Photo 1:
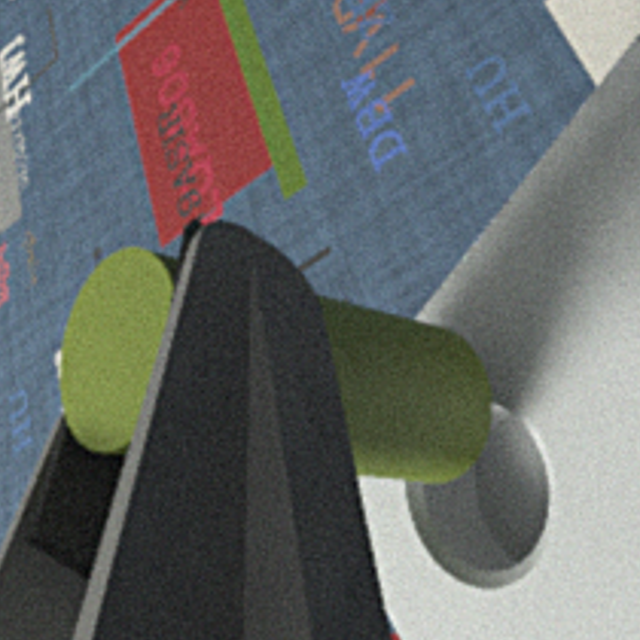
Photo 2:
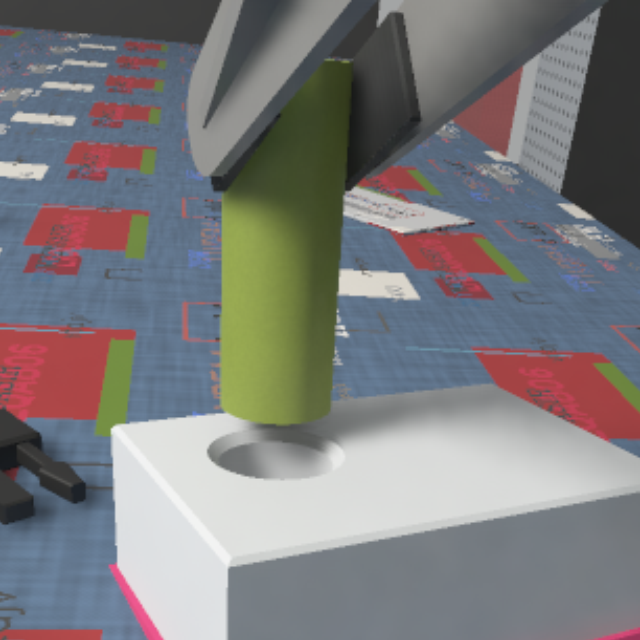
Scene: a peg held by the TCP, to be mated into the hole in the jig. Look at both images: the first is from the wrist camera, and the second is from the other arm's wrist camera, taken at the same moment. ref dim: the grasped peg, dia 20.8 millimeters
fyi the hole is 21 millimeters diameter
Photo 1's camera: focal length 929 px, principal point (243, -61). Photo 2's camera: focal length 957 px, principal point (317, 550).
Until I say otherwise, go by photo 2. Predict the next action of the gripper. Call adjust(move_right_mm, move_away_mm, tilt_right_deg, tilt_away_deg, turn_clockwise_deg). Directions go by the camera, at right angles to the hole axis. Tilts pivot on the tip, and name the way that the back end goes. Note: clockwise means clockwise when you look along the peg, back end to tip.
adjust(0.4, -10.4, 0, 0, 0)
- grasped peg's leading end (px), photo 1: (430, 401)
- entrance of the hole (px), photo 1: (475, 482)
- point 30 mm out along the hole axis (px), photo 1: (336, 467)
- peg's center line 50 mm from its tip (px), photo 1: (171, 354)
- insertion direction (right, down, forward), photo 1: [0.71, 0.40, 0.58]
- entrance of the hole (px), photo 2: (276, 452)
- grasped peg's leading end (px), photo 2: (275, 405)
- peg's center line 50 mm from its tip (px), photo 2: (286, 113)
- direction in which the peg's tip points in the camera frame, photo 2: [-0.05, 0.89, 0.46]
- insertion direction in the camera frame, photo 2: [-0.05, 0.89, 0.46]
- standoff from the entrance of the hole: 5 mm
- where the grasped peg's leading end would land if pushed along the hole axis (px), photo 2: (274, 432)
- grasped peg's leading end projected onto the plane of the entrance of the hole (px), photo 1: (452, 405)
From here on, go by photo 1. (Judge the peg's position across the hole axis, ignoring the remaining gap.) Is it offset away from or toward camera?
Away
